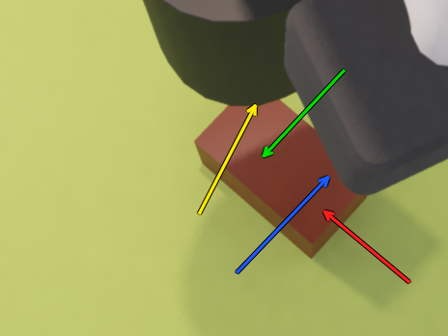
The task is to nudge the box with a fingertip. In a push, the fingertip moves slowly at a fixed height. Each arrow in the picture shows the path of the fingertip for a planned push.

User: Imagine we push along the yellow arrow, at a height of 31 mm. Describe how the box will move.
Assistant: It slides, and turns clockwise by about 50° (seen from above).
